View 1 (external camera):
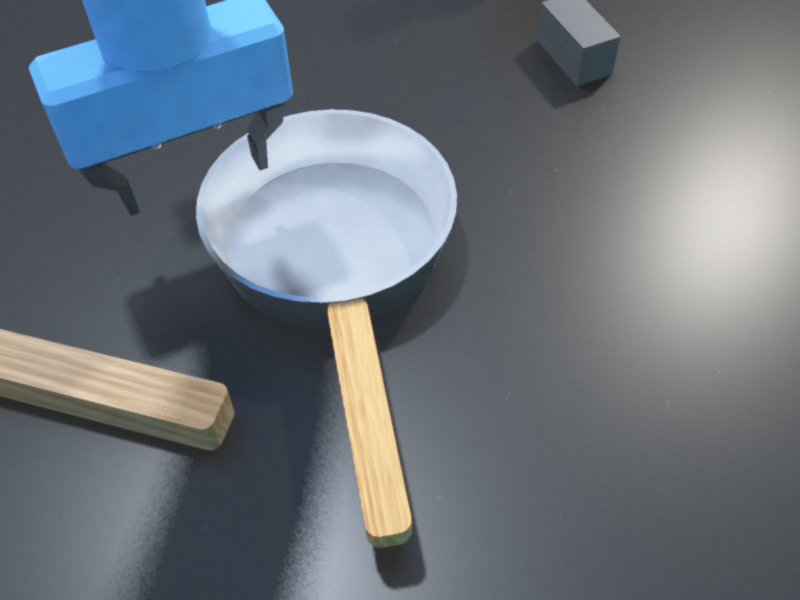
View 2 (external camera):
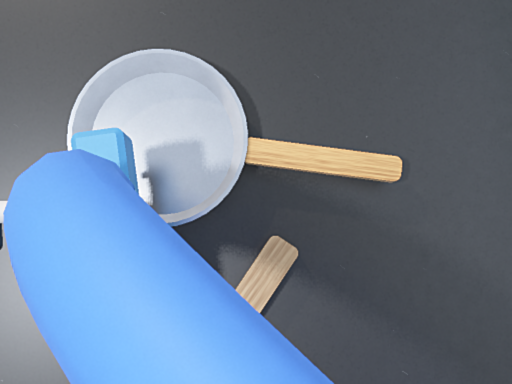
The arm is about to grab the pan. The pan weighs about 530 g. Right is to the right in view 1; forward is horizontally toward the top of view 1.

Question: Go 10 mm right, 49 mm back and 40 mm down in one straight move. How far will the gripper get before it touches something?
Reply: All the way
